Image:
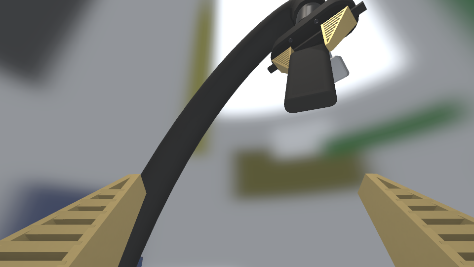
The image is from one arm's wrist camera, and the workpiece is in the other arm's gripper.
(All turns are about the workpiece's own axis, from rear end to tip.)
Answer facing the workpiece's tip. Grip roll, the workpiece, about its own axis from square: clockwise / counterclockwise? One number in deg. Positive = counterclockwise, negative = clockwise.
-20

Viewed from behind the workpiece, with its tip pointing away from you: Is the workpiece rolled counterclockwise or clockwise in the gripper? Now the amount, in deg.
20° counterclockwise

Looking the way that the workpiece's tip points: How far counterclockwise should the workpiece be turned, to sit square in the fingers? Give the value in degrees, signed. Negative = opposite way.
-20

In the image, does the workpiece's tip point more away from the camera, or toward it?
toward

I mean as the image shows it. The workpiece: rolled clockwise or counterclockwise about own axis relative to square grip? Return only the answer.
clockwise
